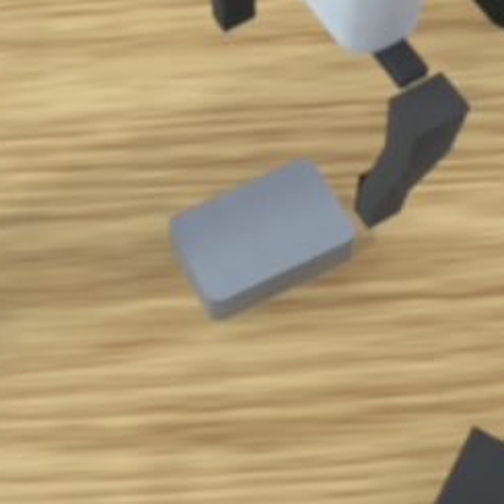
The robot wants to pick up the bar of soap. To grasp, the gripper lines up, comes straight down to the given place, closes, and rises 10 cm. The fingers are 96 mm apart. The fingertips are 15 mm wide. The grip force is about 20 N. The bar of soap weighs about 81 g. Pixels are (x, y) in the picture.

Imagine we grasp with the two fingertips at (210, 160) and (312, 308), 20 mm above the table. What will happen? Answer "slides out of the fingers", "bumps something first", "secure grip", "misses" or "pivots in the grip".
secure grip
